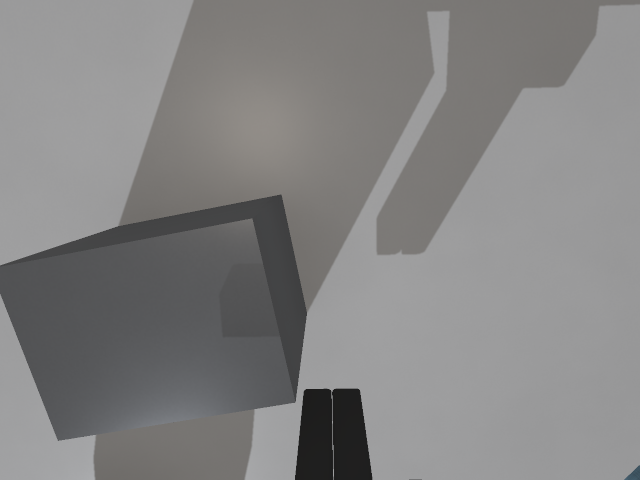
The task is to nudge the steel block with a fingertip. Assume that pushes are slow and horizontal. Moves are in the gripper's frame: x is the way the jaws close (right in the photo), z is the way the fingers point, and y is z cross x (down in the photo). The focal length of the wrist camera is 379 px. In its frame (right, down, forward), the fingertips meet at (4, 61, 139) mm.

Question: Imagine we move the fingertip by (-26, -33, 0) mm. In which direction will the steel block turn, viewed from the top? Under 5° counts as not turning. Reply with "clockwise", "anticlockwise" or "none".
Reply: anticlockwise

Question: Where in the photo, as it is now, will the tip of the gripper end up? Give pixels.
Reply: (255, 324)
